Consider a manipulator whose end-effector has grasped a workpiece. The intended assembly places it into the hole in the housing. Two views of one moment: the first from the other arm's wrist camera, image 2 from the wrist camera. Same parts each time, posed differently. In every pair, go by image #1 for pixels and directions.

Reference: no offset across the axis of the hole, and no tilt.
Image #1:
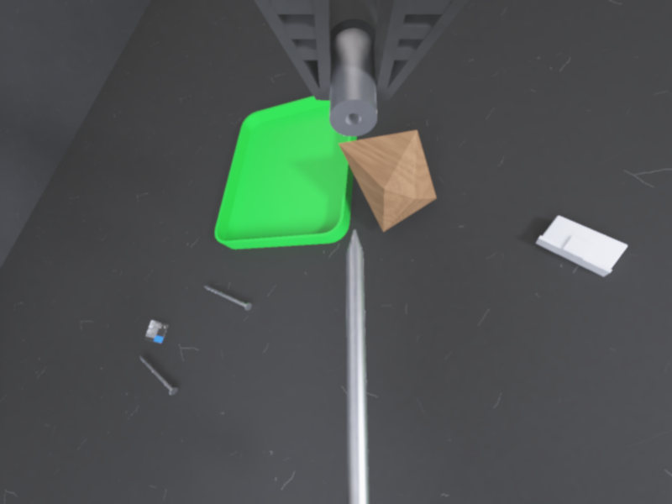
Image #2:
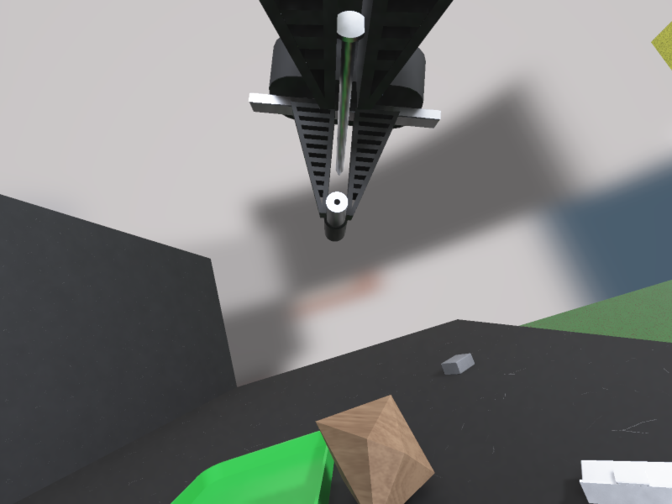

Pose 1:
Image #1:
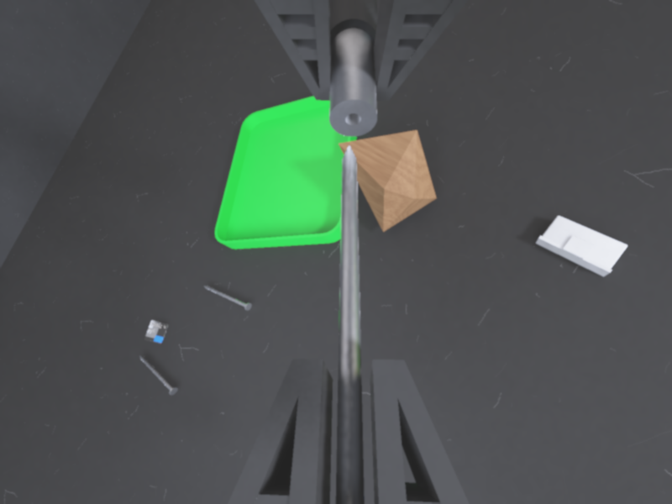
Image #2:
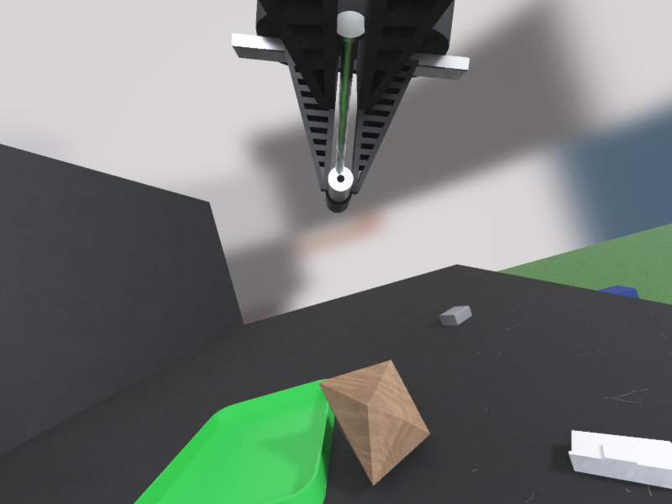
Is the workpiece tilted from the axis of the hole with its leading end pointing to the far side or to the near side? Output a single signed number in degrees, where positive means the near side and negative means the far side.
-12
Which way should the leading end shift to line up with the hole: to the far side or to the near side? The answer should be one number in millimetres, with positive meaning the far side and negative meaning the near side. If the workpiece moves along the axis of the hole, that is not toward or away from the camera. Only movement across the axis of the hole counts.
-0.6
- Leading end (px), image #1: [349, 146]
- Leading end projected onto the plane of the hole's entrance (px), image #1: [349, 121]
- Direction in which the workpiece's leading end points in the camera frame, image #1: [0.03, -0.84, 0.54]

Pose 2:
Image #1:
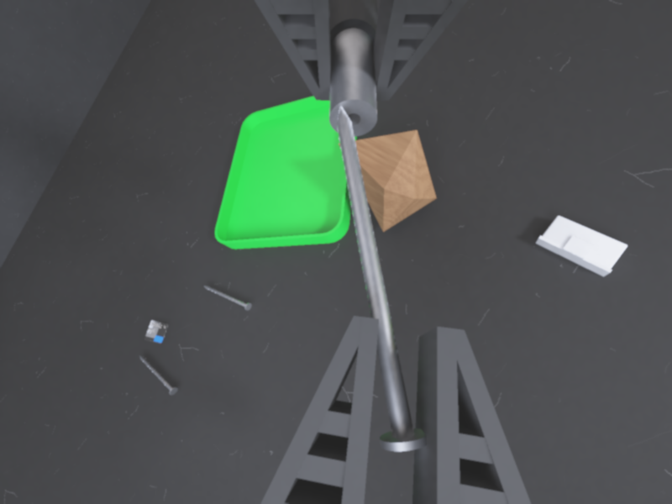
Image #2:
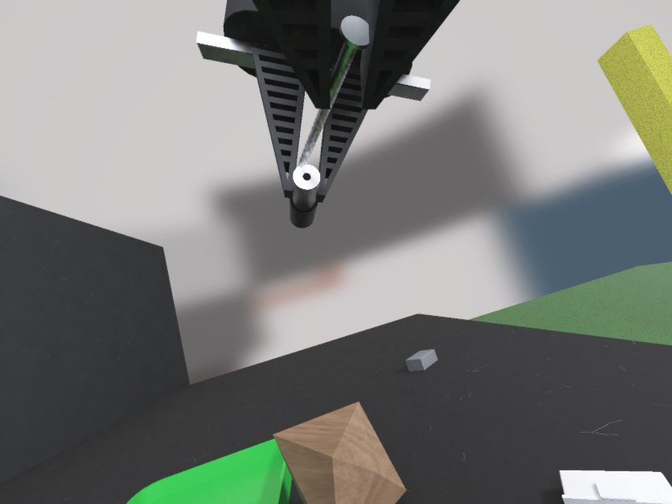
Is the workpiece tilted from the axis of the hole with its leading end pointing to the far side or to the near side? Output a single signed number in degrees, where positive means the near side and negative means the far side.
+1
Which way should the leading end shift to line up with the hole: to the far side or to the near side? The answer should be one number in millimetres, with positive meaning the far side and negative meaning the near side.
+3.8
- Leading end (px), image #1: [340, 106]
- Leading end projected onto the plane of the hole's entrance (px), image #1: [340, 106]
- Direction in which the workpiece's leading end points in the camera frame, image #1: [-0.14, -0.93, 0.34]

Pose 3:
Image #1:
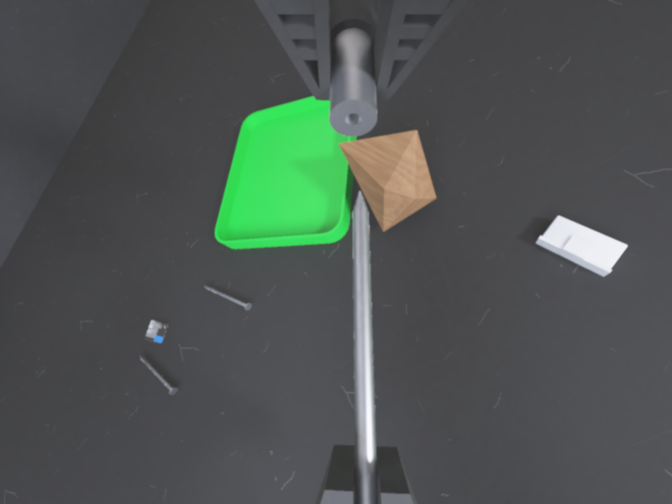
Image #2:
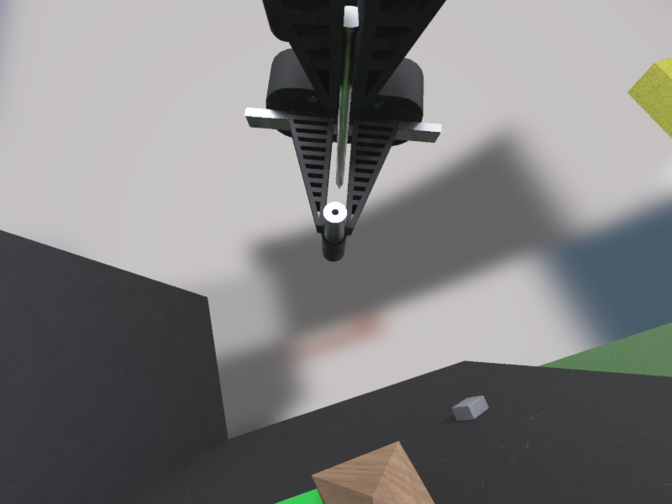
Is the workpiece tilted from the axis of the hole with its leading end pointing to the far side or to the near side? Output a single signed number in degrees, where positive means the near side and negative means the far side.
0
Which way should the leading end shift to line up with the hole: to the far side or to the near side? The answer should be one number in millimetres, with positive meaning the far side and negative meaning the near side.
0.0
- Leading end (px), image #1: [360, 191]
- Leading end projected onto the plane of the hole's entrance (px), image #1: [358, 119]
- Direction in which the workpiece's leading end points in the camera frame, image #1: [0.01, -0.93, 0.36]

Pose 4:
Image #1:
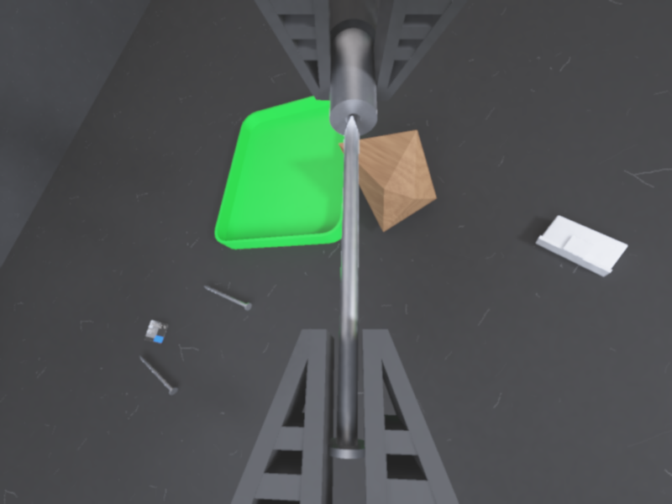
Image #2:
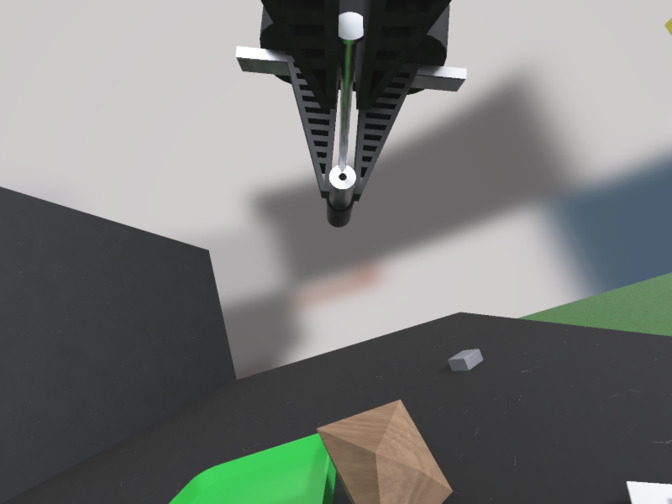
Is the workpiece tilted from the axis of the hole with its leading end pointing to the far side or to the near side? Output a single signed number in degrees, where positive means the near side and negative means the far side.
0
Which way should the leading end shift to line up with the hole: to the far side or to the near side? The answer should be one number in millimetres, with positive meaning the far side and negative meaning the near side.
+1.6
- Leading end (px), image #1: [351, 117]
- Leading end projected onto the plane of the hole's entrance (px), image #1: [351, 114]
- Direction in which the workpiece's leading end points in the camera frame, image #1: [0.03, -0.93, 0.36]

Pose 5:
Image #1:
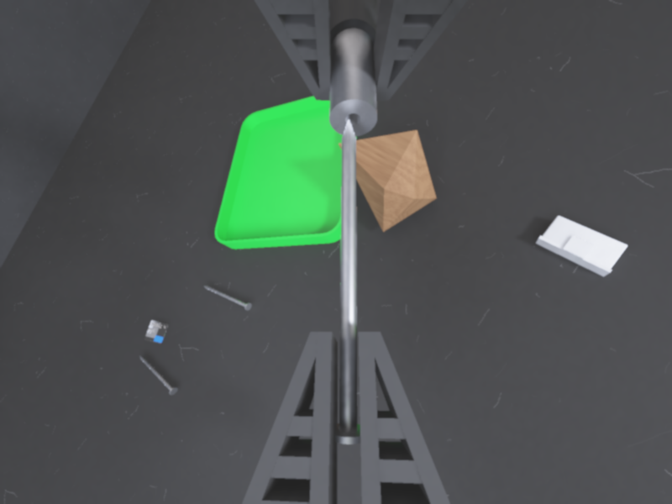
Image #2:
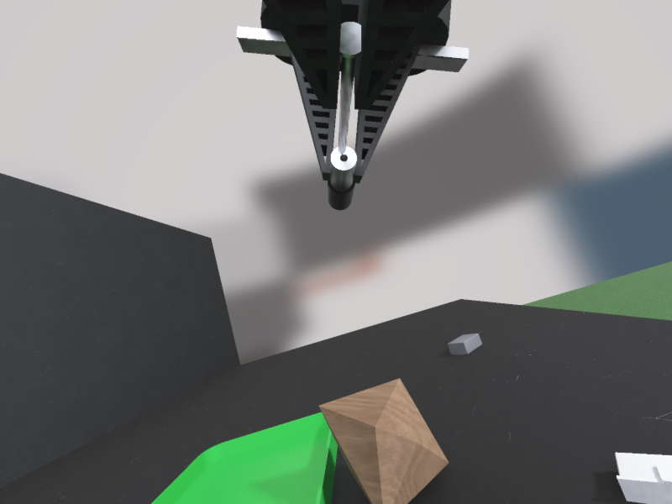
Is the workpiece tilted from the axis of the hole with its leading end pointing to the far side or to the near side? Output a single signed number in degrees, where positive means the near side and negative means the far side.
+8
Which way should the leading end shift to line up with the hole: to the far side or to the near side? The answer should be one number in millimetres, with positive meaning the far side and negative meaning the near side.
+1.1
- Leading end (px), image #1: [348, 120]
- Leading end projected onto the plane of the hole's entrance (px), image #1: [348, 115]
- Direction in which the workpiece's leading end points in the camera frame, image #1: [0.01, -0.97, 0.23]
